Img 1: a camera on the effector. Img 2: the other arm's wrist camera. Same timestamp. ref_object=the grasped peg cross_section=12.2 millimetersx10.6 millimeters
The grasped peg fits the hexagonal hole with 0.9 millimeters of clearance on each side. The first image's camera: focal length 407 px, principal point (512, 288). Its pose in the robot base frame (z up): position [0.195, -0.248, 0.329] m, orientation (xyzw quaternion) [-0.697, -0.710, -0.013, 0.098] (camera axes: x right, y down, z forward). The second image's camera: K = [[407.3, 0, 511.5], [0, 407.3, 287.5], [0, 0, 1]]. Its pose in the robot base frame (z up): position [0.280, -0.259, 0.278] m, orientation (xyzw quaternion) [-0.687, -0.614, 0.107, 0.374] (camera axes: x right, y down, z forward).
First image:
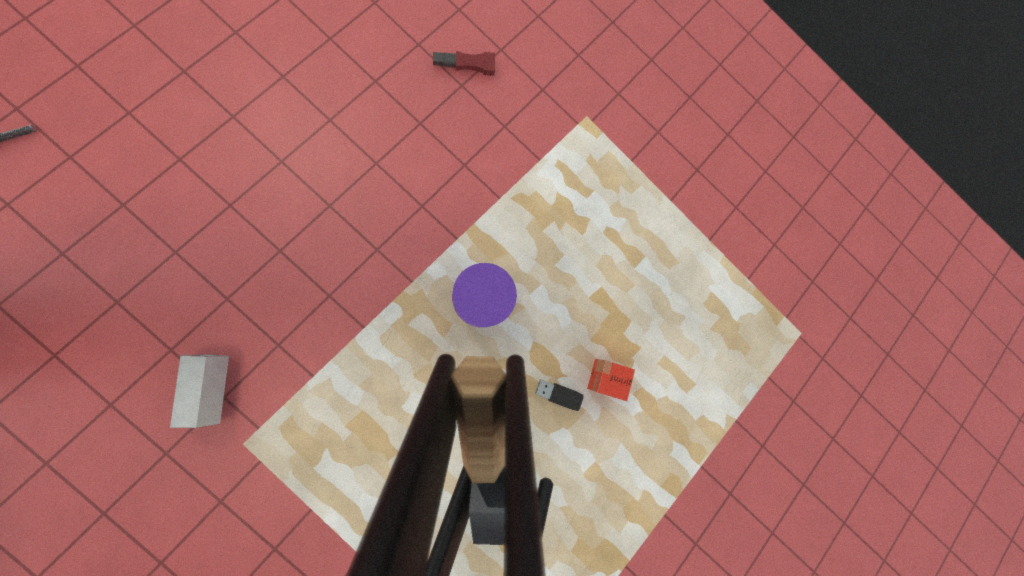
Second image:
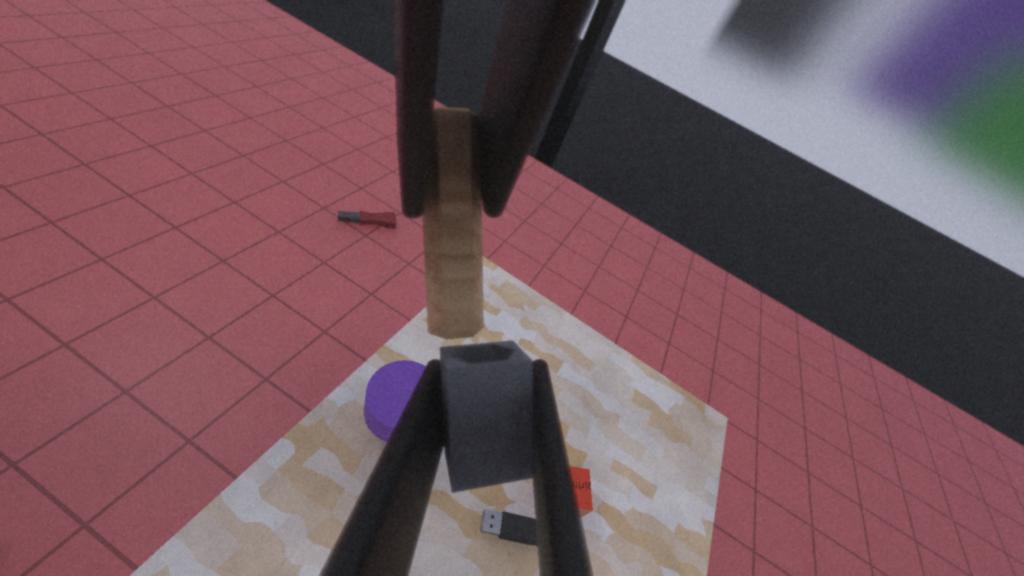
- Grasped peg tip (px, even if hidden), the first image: (484, 464)
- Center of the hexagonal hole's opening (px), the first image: (501, 485)
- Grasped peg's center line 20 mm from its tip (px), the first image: (482, 430)
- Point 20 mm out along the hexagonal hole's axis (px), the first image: (501, 451)
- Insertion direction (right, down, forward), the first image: [-0.02, 0.75, 0.66]
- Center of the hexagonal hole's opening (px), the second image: (483, 353)
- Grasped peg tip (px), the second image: (456, 331)
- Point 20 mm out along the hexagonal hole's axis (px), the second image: (480, 258)
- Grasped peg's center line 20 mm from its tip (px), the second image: (453, 238)
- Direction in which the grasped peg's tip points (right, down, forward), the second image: [0.01, 0.98, 0.18]
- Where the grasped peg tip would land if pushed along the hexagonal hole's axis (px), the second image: (457, 350)
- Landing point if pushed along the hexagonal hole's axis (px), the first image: (484, 471)
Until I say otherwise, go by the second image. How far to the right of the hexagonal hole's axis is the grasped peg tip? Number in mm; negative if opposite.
-5.6
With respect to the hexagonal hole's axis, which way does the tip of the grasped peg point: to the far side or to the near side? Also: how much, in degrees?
2° to the far side
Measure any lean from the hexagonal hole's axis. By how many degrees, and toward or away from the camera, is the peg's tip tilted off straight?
2 degrees, away from the camera.
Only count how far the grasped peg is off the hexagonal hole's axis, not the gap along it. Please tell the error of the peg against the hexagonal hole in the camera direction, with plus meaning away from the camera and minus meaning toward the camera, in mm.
+3.0 mm
